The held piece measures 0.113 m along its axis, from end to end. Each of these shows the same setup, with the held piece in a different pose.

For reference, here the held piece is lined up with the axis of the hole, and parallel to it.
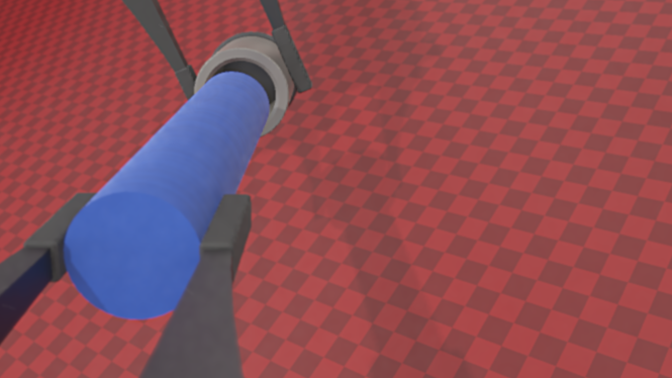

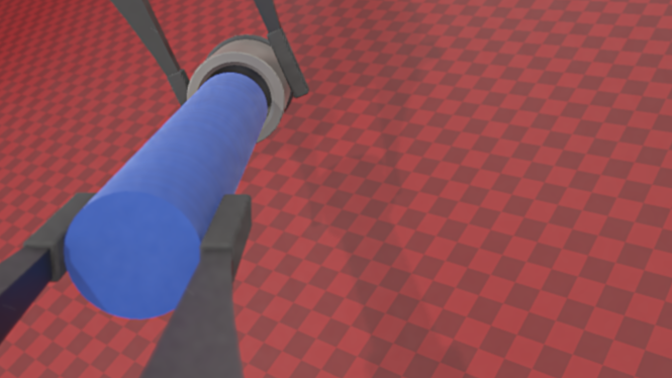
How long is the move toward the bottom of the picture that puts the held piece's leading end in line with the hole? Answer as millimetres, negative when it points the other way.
-0.3
